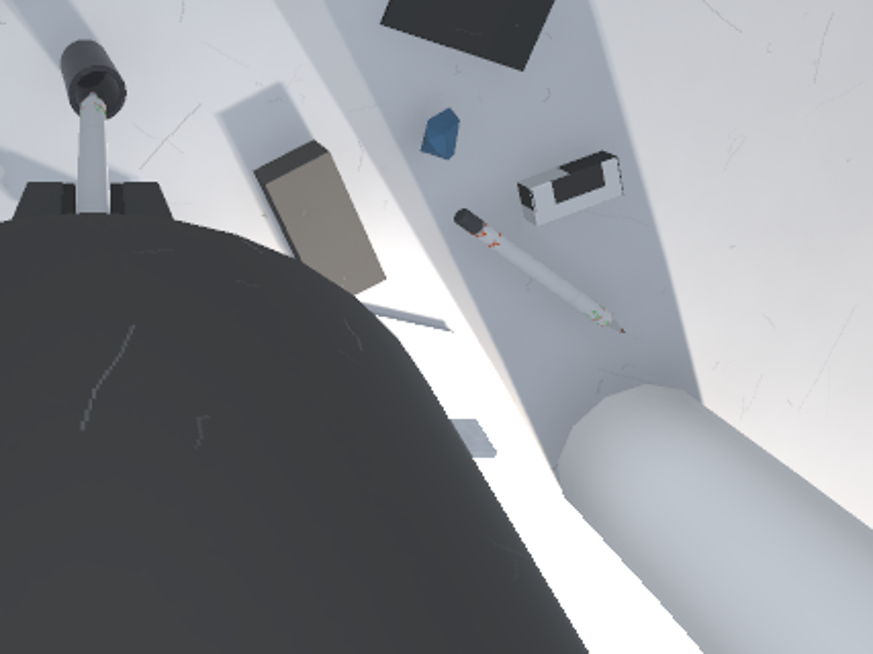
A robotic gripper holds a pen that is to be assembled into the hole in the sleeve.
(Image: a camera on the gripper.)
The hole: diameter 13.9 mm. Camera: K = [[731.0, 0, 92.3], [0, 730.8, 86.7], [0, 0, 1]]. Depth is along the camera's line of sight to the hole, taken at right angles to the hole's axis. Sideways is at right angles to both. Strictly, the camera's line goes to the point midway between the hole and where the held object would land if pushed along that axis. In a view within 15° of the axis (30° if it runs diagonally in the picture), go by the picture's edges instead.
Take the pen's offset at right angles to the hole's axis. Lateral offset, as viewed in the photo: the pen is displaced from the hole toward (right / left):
Left
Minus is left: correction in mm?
1.1 mm
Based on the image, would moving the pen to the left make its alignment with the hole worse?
Yes
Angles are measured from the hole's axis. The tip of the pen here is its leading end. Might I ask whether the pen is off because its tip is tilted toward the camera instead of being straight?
Yes
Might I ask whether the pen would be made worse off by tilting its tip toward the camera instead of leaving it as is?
Yes
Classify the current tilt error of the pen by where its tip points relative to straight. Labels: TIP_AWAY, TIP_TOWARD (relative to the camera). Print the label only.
TIP_TOWARD
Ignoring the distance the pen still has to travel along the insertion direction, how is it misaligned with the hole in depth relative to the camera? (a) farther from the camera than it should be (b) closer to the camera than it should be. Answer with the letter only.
b
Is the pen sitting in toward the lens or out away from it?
in
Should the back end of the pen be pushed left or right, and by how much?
Right, 8°
